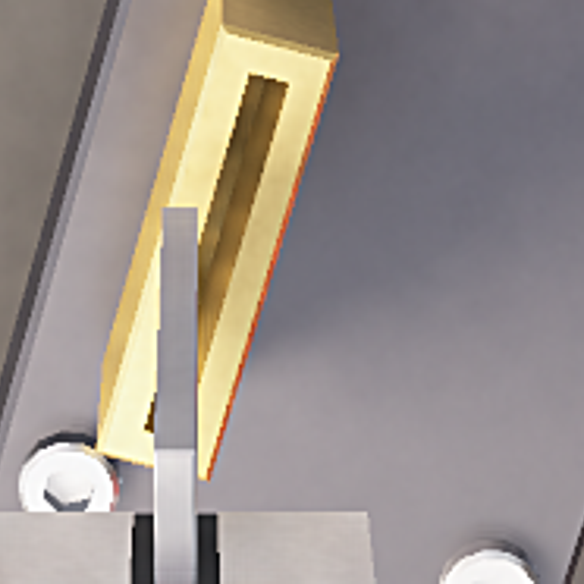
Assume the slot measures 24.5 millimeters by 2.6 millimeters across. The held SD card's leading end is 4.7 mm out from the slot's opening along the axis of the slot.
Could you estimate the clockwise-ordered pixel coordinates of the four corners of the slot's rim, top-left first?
[249, 72], [289, 83], [182, 441], [143, 431]

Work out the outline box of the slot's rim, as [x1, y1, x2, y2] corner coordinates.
[143, 72, 289, 441]

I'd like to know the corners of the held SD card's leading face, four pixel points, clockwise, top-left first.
[162, 206], [197, 206], [197, 573], [163, 573]

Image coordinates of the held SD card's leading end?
[180, 393]

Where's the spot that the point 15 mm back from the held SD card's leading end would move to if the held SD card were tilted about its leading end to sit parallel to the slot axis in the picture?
[178, 511]

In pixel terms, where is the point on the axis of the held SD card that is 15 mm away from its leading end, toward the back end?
[178, 511]

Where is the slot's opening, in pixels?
[215, 259]

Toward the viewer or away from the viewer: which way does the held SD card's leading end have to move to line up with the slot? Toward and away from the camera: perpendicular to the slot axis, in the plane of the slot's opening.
toward

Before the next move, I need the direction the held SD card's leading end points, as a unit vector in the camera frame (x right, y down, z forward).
[0.00, -0.23, 0.97]

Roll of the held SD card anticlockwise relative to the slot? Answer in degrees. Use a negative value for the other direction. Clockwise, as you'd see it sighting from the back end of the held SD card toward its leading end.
16
